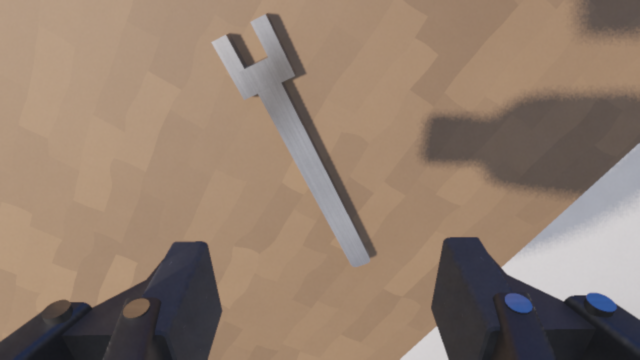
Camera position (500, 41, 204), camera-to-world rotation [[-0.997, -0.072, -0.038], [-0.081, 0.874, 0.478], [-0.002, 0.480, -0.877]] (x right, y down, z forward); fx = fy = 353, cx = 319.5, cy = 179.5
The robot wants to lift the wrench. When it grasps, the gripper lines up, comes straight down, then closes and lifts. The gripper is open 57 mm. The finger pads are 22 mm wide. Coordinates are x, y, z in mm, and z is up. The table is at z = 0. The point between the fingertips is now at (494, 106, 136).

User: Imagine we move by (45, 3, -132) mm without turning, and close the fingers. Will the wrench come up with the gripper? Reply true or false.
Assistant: false

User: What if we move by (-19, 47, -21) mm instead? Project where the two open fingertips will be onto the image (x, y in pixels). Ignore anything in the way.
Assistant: (289, 331) and (440, 330)

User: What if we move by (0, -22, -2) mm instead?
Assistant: (214, 205) and (458, 201)

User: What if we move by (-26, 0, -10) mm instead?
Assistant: (316, 259) and (515, 256)

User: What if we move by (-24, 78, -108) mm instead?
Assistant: (305, 248) and (395, 247)

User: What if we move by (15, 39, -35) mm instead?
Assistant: (206, 286) and (350, 284)

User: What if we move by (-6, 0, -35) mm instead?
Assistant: (260, 207) and (424, 204)
